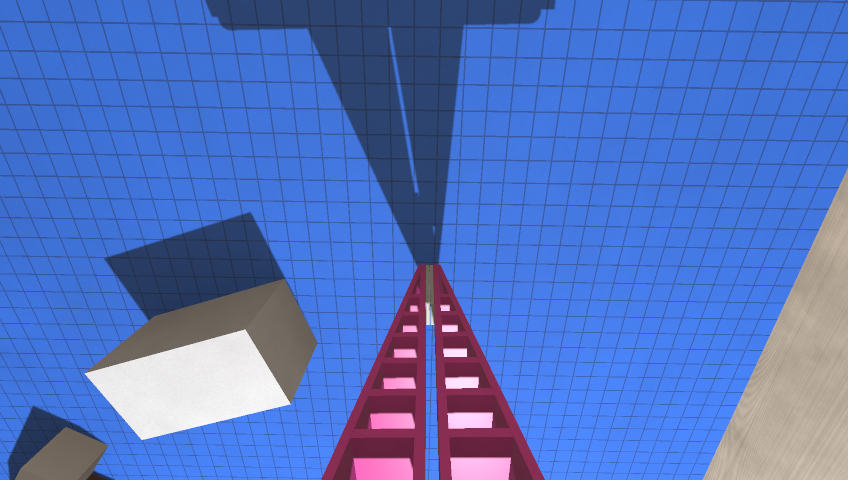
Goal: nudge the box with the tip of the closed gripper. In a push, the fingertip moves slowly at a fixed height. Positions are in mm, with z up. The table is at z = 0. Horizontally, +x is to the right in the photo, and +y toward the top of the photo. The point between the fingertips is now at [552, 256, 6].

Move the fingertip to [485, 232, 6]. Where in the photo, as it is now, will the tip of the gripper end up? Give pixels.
[277, 322]

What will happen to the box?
It slides along with almost no turn.

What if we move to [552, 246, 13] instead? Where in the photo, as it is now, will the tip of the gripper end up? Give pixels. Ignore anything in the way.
[429, 304]

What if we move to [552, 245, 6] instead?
[429, 296]
